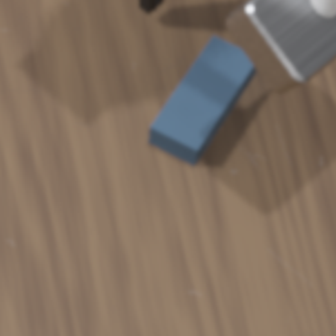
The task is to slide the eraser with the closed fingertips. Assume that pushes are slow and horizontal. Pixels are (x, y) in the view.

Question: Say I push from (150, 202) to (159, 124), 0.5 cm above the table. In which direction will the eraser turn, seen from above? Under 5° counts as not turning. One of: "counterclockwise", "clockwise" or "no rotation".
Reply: clockwise
